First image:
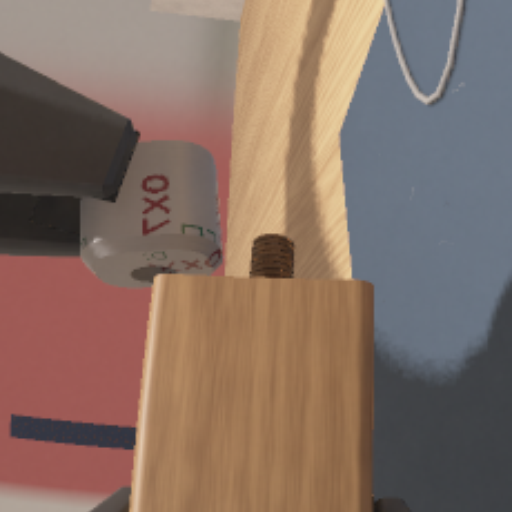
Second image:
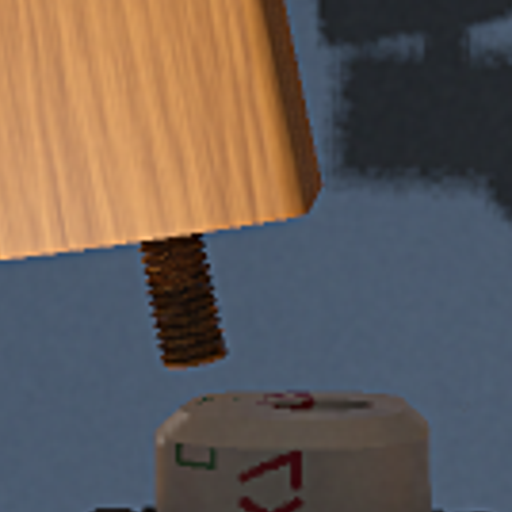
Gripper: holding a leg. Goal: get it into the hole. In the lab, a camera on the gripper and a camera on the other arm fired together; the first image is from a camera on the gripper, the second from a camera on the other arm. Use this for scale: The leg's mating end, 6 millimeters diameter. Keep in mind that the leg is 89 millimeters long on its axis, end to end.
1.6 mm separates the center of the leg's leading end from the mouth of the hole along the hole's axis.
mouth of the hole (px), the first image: (153,274)
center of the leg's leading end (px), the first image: (273,243)
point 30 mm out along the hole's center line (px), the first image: (166,470)
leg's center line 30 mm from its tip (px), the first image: (261,456)
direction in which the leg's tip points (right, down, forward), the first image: [-0.01, -0.73, 0.68]
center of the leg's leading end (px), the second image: (195,360)
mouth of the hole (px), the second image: (321,404)
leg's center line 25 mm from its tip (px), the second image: (141,77)
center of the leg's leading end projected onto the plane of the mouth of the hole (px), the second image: (195,377)
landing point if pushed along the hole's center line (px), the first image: (272,233)
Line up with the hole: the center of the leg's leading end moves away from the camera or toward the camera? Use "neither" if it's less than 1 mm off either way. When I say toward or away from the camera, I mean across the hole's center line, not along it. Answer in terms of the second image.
toward
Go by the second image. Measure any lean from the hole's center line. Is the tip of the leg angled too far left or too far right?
Too far right
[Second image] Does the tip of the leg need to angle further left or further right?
Further left
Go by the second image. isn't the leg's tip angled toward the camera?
no
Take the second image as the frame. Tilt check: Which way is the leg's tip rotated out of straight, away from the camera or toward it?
The tip is rotated 7° away from the camera.
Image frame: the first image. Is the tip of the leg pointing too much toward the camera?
No
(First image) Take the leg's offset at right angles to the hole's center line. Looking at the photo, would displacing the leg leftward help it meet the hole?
Yes
